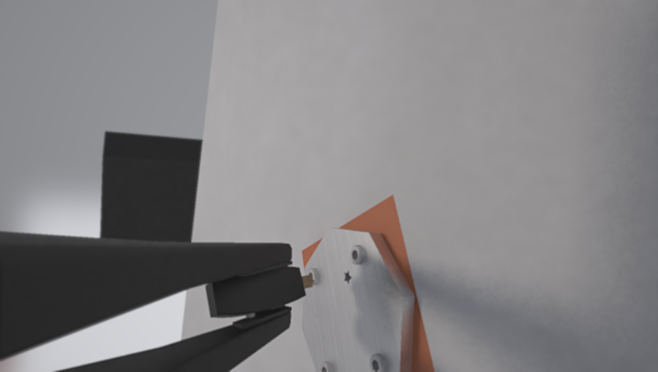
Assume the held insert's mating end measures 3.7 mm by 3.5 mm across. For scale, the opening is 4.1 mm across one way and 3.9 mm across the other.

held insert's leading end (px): x=311, y=280
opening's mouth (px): x=347, y=277
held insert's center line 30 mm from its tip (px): x=214, y=299
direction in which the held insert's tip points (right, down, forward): [0.79, -0.02, 0.61]
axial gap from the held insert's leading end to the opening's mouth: 11.7 mm
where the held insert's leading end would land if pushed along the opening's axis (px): x=344, y=278

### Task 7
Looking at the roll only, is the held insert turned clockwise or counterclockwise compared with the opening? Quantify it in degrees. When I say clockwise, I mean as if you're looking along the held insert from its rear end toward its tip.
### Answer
Can't tell exactly from this view: probably between 20 degrees clockwise and 15 degrees counterclockwise. I'd look again from closer, or from another side.

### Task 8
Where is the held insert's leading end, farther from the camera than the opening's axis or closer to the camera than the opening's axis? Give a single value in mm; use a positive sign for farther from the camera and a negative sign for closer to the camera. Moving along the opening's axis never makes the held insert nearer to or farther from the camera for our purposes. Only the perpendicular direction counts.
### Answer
1.8

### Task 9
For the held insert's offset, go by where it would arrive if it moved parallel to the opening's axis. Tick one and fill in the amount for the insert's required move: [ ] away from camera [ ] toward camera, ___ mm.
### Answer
Toward camera, 1.8 mm

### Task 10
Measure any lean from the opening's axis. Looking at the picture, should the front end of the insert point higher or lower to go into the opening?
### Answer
lower

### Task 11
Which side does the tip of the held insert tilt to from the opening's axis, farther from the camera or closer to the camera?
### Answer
farther

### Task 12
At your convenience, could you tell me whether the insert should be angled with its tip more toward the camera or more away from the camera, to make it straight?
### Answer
Toward
